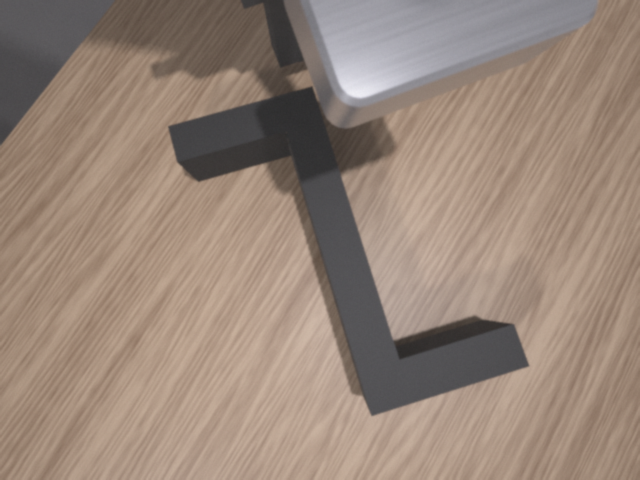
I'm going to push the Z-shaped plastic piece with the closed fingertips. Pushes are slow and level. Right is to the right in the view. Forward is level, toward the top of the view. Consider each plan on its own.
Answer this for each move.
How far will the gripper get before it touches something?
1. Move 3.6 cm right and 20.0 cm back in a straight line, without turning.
About 2.5 cm
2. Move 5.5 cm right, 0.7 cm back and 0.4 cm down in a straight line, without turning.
All the way
